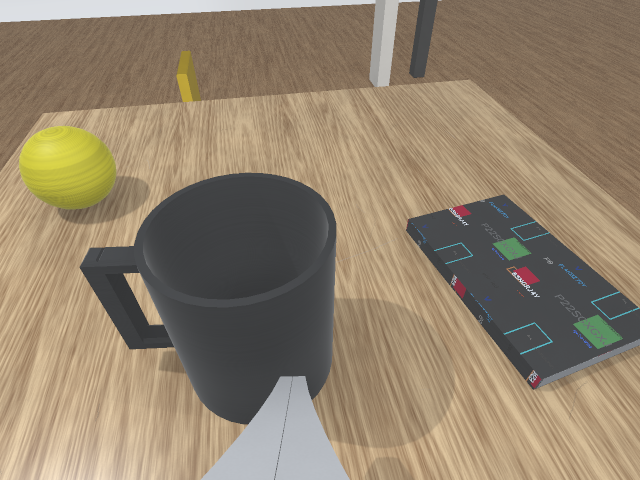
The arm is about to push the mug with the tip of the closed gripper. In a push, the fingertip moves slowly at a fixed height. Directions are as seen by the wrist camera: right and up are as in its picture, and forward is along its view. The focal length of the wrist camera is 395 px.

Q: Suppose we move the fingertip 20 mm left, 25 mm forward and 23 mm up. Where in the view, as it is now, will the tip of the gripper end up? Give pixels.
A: [253, 320]

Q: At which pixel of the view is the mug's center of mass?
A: [242, 310]

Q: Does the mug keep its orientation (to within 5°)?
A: Yes

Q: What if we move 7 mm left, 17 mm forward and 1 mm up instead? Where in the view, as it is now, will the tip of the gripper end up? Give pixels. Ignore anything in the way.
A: [279, 374]

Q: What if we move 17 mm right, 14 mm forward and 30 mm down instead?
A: [334, 450]

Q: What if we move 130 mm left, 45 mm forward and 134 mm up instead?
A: [42, 93]

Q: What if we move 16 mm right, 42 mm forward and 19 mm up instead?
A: [330, 322]
